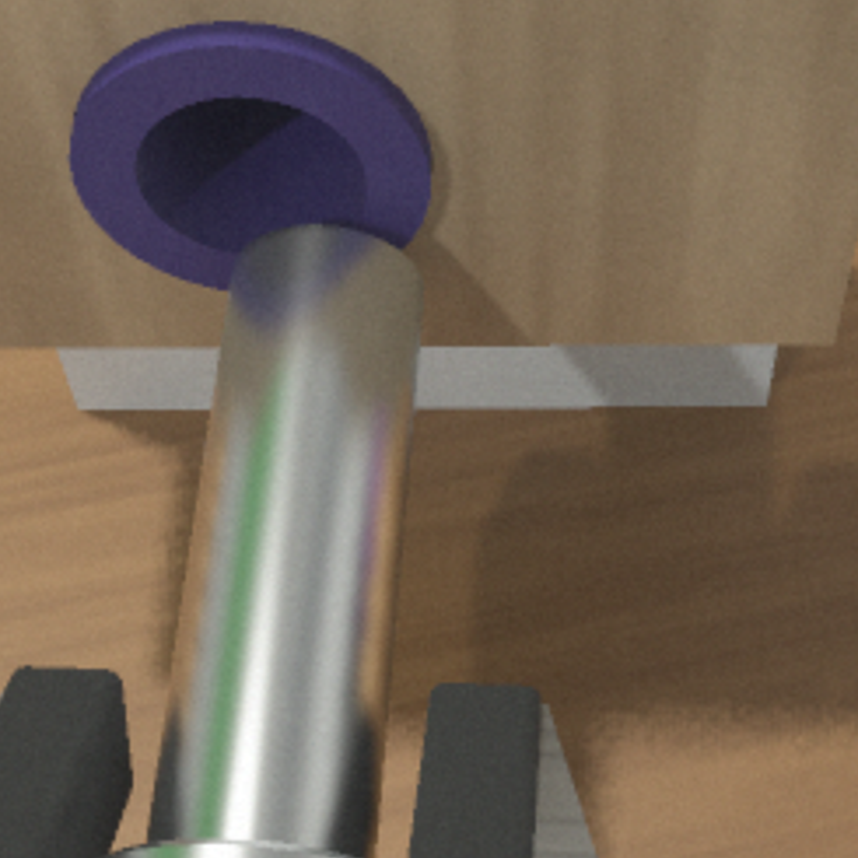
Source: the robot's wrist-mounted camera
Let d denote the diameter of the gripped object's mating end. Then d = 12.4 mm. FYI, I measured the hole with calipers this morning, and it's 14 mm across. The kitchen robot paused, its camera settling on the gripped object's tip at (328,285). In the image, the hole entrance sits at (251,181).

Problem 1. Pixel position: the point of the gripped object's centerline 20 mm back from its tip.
(296,560)
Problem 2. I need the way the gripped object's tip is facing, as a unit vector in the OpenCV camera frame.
[0.04, -0.87, 0.49]
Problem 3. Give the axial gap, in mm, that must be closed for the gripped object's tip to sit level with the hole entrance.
1.5 mm
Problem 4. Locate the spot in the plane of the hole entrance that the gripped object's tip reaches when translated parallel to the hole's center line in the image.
(329,267)
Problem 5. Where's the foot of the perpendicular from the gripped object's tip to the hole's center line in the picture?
(249,199)
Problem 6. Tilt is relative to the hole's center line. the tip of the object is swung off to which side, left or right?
right
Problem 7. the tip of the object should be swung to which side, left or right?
left
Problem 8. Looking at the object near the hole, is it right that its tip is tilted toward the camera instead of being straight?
Yes
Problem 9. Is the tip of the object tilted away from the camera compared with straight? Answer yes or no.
no
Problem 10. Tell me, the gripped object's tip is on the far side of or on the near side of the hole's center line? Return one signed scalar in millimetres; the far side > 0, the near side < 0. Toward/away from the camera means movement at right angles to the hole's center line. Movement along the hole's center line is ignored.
7.3
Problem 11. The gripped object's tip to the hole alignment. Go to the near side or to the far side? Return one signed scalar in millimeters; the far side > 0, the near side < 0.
-7.3
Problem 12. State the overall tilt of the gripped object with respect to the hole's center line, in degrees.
4
